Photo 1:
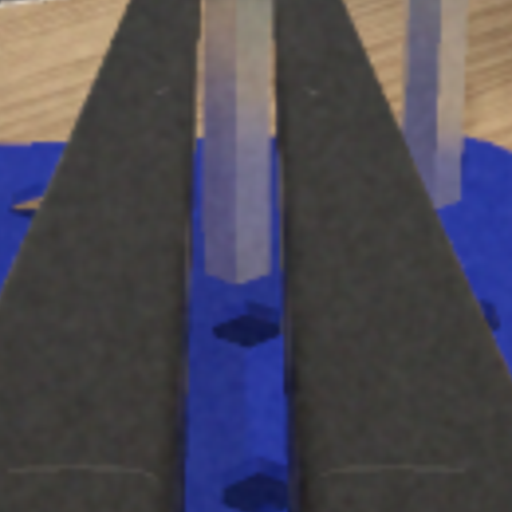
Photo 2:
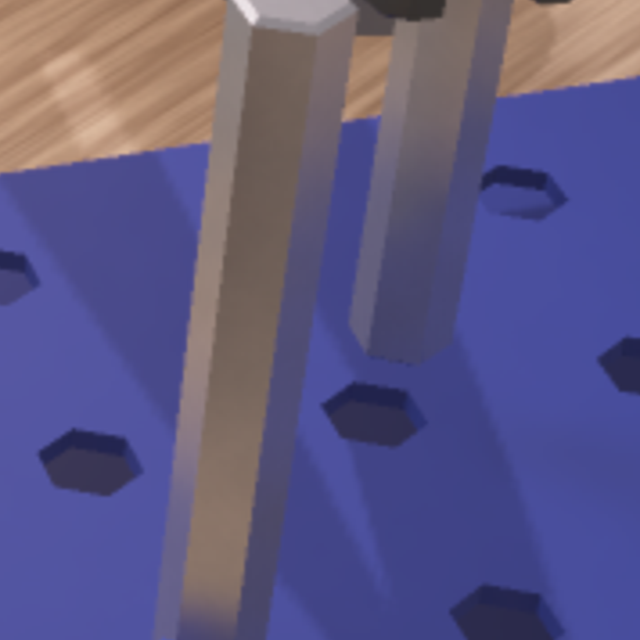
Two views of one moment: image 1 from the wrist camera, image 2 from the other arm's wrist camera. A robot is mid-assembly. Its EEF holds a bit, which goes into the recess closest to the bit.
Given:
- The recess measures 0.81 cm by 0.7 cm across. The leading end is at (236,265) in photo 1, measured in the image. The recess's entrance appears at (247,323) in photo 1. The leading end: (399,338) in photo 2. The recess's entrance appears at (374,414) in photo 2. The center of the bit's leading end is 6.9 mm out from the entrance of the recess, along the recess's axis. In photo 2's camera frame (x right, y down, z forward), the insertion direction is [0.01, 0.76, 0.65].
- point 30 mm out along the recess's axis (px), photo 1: (247,60)
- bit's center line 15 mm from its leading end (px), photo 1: (236,134)
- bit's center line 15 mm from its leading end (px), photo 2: (427,172)
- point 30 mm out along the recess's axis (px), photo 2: (429,79)
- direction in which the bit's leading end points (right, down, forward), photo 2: [0.01, 0.76, 0.65]
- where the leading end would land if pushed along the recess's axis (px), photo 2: (387,411)
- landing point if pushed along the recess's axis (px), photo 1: (237,324)

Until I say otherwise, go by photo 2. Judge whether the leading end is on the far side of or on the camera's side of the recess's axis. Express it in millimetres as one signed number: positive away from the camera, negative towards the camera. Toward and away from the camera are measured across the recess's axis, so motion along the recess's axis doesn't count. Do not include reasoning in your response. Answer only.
0.6

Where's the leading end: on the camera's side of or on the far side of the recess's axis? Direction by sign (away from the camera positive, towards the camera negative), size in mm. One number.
0.6

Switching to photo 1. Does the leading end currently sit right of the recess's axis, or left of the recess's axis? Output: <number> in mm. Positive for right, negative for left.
-1.1

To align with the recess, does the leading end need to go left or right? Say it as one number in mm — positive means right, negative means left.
1.1
